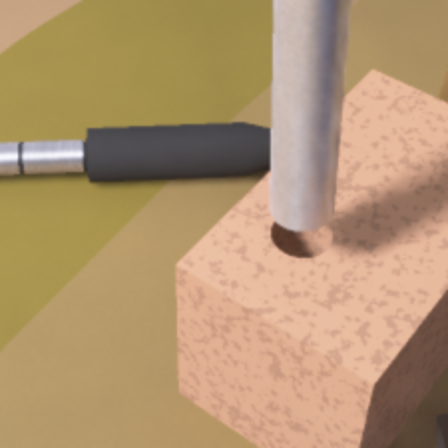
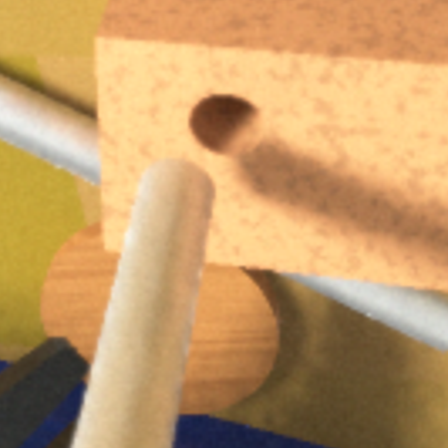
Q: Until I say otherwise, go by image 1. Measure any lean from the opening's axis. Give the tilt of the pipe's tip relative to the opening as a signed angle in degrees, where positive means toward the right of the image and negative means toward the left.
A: +2°

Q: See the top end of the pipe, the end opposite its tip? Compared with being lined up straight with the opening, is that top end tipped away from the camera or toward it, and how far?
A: Away from the camera, 3 degrees.

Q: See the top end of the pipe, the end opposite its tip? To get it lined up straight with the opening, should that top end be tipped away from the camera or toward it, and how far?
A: Toward the camera, 3 degrees.

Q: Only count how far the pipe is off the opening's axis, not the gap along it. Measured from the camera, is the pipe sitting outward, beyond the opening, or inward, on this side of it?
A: Inward

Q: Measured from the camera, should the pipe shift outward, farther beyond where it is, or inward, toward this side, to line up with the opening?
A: Outward
